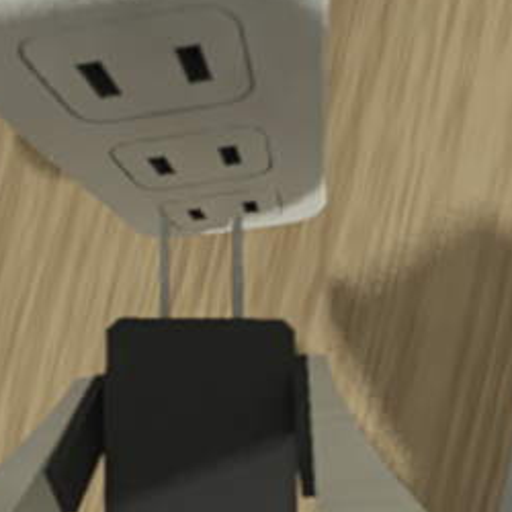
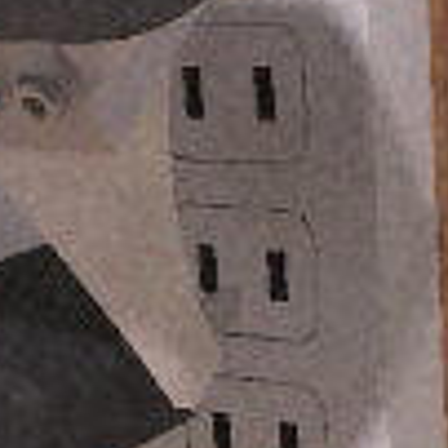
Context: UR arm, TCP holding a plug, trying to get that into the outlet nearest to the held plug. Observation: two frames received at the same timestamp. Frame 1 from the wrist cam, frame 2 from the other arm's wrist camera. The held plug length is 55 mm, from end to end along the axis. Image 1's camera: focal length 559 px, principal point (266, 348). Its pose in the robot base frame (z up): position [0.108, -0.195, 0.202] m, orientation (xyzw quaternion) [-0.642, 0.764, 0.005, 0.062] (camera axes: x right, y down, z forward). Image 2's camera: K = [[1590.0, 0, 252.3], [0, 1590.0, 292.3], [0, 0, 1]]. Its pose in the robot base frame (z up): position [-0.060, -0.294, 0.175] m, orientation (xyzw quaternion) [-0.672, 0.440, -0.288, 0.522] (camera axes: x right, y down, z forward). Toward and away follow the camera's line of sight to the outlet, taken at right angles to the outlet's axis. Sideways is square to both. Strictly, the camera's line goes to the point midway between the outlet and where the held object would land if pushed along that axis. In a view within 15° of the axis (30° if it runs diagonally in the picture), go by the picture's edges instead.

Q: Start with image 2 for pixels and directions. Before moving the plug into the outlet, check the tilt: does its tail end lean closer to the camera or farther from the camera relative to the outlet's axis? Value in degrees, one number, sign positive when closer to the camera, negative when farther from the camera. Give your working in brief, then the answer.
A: If it were straight, the plug would be seen about 37° from end-on
It's seen about 42° from end-on
Its tail end leans 42 - 37 = 5° farther from the camera, so its tip points closer to the camera
Answer: -5
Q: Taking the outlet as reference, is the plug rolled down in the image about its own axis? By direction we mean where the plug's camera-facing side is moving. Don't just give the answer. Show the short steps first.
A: Across its tip, its midline runs from (202, 309) to (206, 271)
Matched to the outlet, that would run from (206, 310) to (202, 270)
So it's rolled about 14° down in the image
Answer: yes
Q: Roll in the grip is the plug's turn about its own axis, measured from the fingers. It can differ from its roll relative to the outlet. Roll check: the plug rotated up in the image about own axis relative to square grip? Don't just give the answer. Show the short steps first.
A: Across its tip, its midline runs from (202, 309) to (206, 271)
Square in the fingers, that would run from (206, 310) to (202, 270)
So it's rolled about 14° down in the image
Answer: no
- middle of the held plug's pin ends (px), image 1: (201, 220)
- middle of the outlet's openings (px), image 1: (195, 161)
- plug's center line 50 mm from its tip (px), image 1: (201, 505)
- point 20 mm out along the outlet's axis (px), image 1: (206, 269)
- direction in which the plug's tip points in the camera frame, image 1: [-0.01, -1.00, 0.08]
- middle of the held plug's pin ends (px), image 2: (204, 290)
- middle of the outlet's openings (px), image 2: (242, 272)
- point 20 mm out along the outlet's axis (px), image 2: (173, 310)
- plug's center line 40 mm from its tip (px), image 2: (20, 373)
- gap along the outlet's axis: 11.2 mm
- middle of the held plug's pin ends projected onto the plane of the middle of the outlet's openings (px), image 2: (242, 270)
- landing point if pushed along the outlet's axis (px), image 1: (195, 160)
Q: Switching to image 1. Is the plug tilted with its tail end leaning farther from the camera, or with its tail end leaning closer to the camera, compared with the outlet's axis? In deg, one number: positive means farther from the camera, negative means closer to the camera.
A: 1
